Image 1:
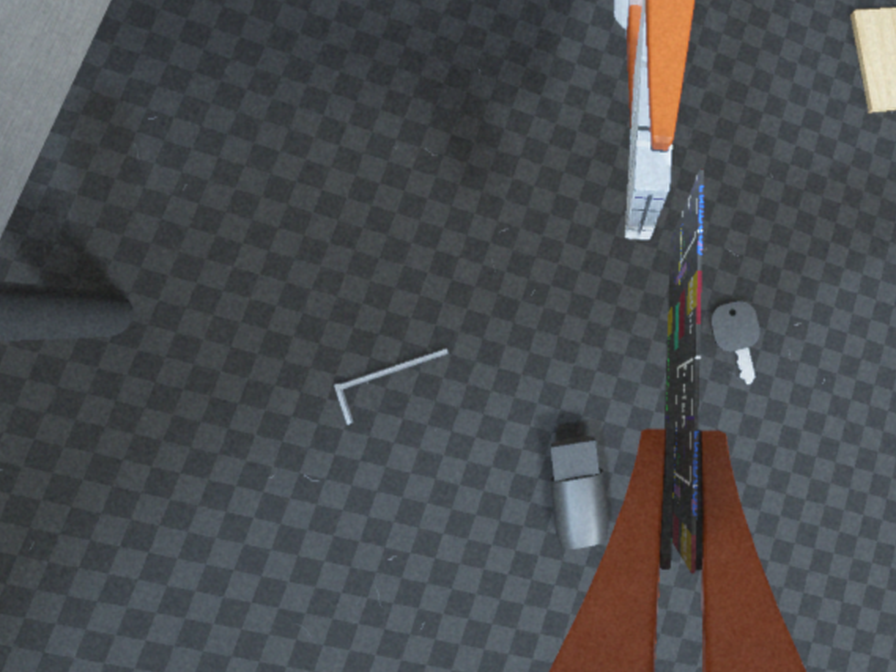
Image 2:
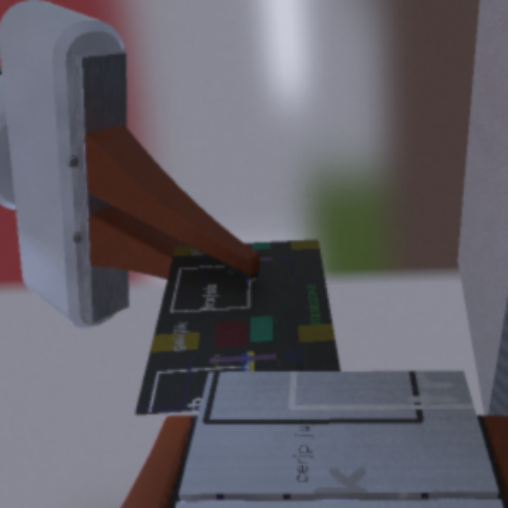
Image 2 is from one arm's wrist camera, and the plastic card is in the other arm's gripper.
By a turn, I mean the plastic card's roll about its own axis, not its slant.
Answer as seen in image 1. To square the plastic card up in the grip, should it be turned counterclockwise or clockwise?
counterclockwise

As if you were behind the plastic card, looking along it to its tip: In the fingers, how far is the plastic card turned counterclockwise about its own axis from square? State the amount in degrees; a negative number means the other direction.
-8
